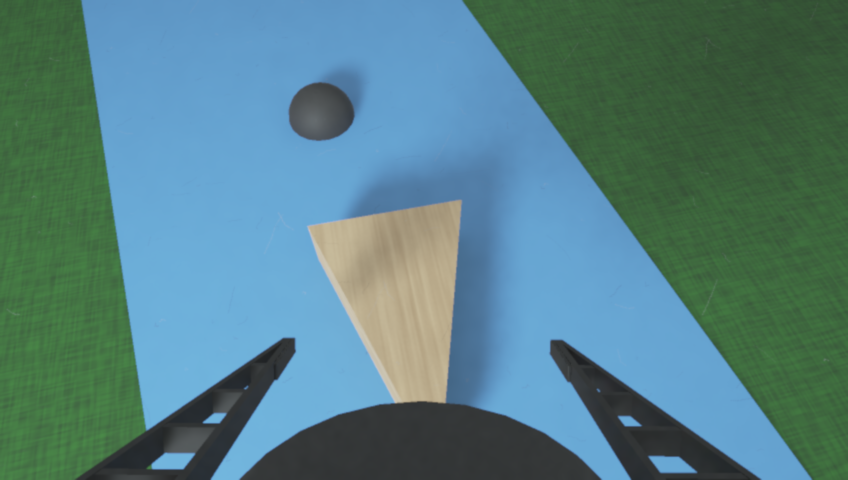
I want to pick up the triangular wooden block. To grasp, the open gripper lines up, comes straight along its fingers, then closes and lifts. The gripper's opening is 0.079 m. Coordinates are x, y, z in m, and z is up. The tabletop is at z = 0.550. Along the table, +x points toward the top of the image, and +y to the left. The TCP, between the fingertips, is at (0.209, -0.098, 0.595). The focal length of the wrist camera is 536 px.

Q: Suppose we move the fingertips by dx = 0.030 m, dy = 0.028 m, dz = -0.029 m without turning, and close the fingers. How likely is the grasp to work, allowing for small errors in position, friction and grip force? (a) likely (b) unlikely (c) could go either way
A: c
